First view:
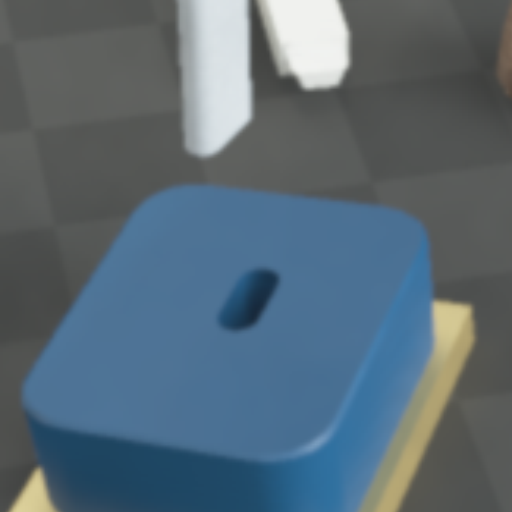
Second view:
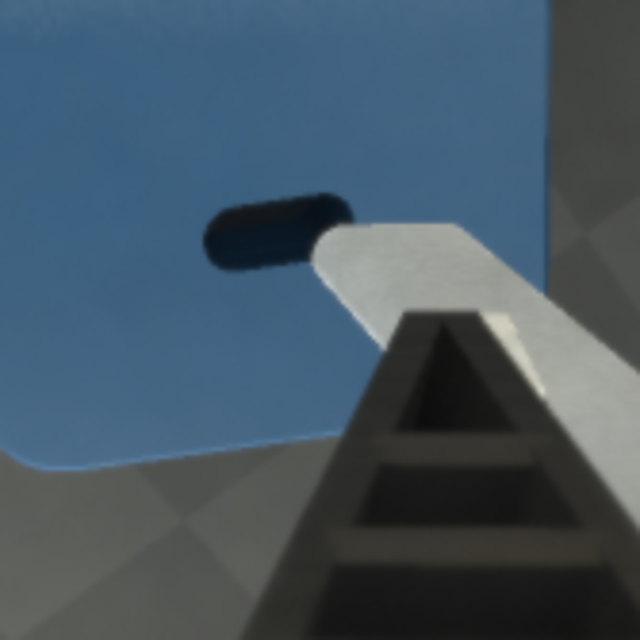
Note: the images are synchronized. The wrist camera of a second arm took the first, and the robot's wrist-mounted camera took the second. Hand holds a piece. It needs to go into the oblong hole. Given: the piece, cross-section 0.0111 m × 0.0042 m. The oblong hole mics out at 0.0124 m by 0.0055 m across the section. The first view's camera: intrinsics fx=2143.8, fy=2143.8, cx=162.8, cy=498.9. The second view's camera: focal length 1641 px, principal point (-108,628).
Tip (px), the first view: (218,135)
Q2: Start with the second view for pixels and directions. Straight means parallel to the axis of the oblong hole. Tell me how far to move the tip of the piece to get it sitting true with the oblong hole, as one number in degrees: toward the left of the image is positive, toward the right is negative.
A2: -4.7°
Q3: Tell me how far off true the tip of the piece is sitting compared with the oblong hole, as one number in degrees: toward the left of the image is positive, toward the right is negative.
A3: 4.7°
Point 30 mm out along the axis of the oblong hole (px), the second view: (356,330)
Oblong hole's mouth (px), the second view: (278,233)
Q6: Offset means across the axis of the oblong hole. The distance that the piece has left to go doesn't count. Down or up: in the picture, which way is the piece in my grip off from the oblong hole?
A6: up
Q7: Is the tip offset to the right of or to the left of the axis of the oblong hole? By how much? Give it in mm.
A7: 4 mm right
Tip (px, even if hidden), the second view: (388,251)
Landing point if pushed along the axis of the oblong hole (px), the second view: (327,192)
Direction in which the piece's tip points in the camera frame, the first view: [0.05, 0.74, 0.67]
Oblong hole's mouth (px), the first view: (248,299)
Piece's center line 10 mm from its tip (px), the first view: (215,62)
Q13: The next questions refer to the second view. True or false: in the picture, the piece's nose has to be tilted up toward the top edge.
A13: False
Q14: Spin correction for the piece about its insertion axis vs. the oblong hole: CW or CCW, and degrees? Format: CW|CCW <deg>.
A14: CCW 8.9
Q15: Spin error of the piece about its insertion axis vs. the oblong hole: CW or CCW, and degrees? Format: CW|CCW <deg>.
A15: CW 8.9
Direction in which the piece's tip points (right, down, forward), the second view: [-0.04, -0.49, 0.87]
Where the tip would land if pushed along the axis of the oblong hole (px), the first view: (240,276)
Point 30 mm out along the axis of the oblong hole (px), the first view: (216,96)
